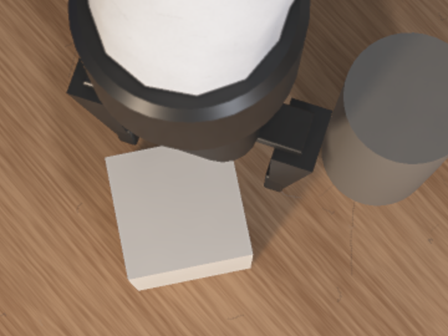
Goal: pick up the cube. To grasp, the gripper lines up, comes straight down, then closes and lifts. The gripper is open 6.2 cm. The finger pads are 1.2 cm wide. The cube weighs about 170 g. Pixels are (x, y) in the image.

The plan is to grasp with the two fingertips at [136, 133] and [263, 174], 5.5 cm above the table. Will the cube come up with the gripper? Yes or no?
No
